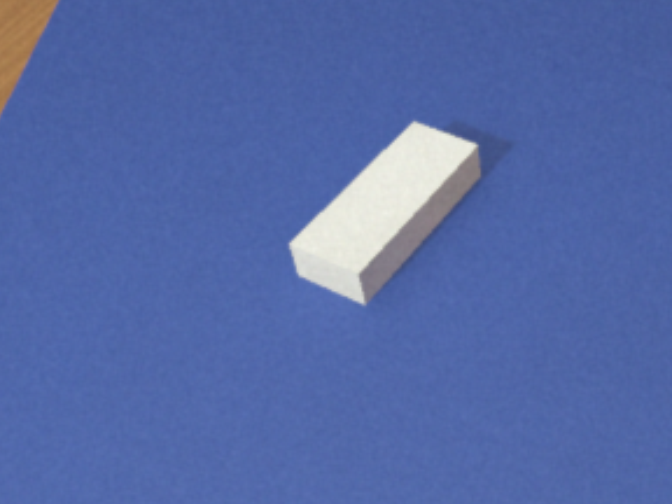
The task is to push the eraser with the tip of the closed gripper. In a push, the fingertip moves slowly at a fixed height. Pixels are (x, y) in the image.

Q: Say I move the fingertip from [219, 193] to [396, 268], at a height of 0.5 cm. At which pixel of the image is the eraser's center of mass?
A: [391, 207]

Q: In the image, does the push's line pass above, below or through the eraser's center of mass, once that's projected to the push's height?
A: Below it

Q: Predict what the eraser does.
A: It slides, and turns counterclockwise by about 50° (seen from above).
